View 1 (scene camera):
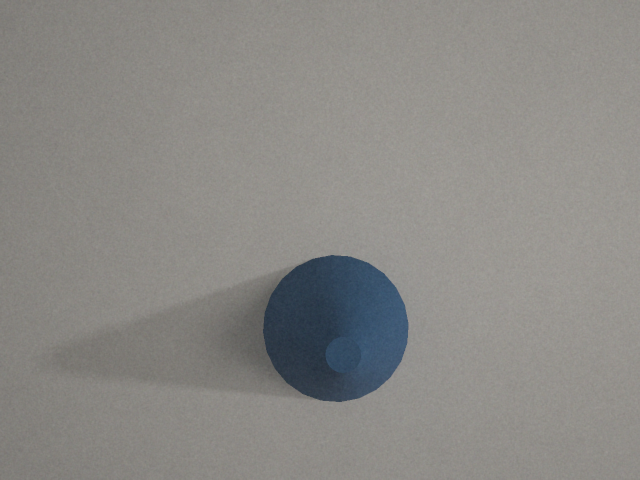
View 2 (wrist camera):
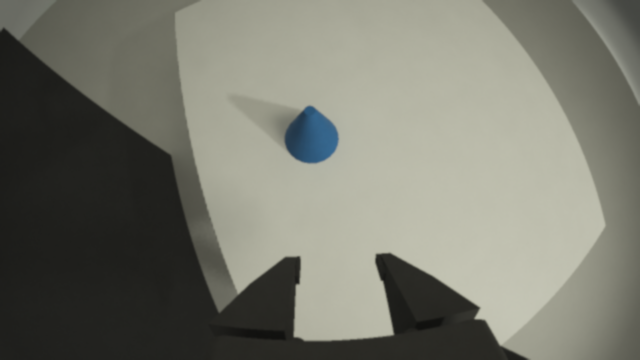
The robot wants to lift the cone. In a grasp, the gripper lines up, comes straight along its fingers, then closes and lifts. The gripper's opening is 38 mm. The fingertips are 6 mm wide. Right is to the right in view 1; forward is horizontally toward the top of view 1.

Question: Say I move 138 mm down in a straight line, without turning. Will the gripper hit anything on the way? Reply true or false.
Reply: false
